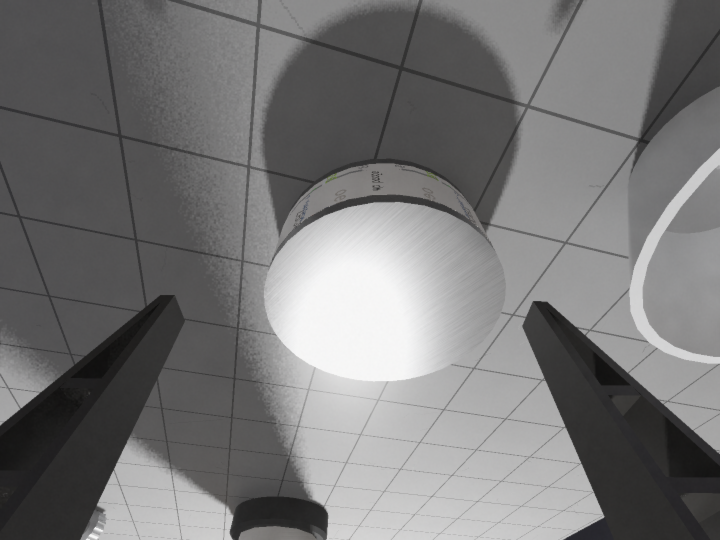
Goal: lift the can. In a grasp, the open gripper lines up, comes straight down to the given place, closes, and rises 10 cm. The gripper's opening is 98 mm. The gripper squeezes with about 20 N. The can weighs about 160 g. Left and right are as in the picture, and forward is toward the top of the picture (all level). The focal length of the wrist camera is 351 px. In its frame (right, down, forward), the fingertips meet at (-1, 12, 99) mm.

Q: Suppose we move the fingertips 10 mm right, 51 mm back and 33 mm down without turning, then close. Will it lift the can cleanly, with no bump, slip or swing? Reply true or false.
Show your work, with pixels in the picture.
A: Open fingertips: (269, 339) and (489, 342)
Their height above the table: 21 mm
Way in: clear.
The fingers overlap it by 14 mm from their tips.
They meet a corner or a slope.
That's too steep for friction to hold.
Answer: false
